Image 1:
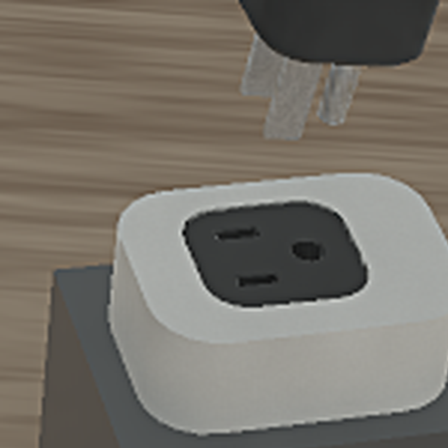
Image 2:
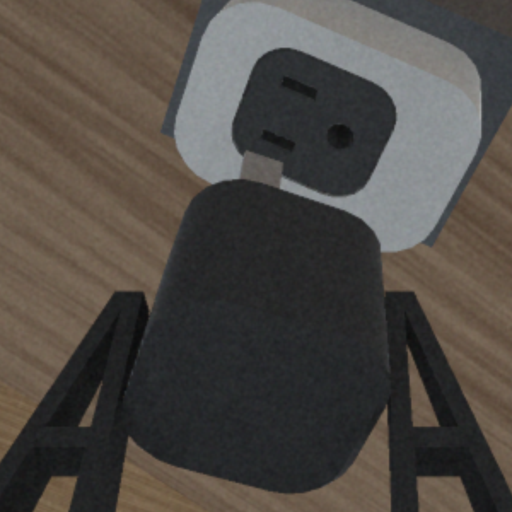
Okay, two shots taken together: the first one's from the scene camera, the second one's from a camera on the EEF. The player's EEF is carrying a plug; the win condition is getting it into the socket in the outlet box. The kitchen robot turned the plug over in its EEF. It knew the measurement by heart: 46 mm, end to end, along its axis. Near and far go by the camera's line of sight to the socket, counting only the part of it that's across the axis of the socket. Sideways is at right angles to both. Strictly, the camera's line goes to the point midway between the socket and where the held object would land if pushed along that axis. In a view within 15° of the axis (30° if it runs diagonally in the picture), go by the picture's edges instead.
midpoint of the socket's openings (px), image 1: (275,252)
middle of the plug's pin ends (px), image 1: (297,117)
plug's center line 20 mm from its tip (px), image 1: (330,10)
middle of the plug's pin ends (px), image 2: (280,200)
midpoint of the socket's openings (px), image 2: (312,125)
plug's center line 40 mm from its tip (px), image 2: (258,374)
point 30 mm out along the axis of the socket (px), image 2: (278,204)
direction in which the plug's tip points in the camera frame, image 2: [0.00, -0.48, 0.88]
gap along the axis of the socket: 28 mm
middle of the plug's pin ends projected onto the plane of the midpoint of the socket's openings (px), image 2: (311,126)
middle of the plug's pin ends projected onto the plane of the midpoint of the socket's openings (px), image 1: (275,253)
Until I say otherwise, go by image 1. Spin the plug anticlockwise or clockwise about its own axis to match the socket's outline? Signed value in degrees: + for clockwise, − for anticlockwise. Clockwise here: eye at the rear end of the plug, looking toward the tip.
0
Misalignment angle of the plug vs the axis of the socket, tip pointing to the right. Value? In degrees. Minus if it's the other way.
-7
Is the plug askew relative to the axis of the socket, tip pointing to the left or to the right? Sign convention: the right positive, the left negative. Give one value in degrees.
-7
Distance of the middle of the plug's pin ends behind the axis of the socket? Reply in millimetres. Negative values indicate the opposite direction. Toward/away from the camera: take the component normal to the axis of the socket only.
0
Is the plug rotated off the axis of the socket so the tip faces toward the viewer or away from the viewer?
toward
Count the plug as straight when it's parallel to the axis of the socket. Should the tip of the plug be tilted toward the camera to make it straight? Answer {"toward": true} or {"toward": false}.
{"toward": false}
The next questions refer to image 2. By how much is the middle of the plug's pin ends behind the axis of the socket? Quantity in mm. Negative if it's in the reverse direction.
0
